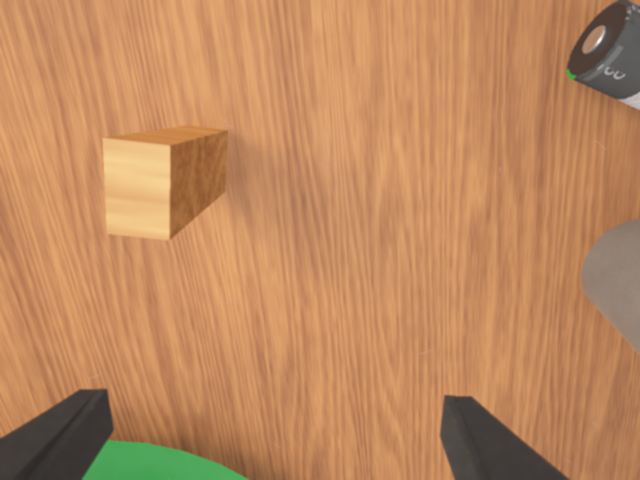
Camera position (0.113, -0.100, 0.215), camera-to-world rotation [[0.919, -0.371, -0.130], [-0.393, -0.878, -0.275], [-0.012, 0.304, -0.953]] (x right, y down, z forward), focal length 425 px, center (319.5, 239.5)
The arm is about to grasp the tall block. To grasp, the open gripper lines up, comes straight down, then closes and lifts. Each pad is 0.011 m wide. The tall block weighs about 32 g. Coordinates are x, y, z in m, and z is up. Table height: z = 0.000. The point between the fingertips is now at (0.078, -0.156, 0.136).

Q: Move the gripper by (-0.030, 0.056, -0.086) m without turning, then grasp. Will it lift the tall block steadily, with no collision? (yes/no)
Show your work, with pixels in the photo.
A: Open fingertips: (75, 174) and (265, 176)
Their height above the table: 0.051 m
Way in: clear.
The fingers overlap it by 0.032 m from their tips.
Width at the pads: 0.021 m
Once gripped, the pads press on it head-on.
Weight: about 32 g
Center of mass: (179, 171), 0.000 m horizontally from the middle of where it's gripped
The pads can hold that.
Answer: yes
